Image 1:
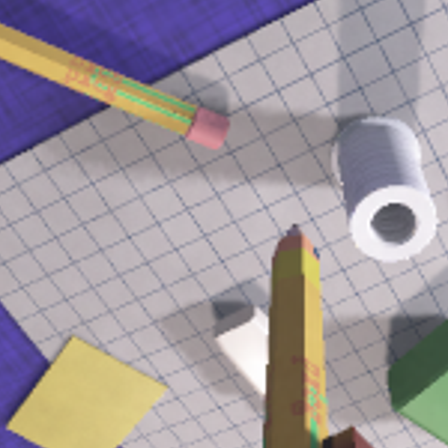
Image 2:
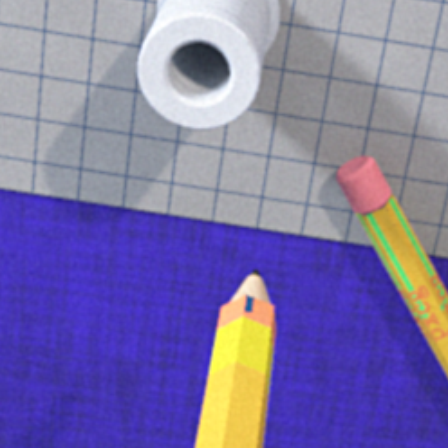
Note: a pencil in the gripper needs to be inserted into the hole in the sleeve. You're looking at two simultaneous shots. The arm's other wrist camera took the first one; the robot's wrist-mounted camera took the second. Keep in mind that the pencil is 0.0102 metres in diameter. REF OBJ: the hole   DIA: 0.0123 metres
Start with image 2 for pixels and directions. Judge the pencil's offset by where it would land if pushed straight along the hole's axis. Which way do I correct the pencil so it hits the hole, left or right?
left

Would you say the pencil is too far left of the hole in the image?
No

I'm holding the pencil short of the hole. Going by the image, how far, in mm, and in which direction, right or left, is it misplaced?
18 mm, right

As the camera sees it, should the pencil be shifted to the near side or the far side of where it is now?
the near side

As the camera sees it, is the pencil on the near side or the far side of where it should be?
the far side

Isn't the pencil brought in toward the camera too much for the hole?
No

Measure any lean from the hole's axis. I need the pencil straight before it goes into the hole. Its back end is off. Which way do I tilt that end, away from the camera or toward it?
Toward the camera.
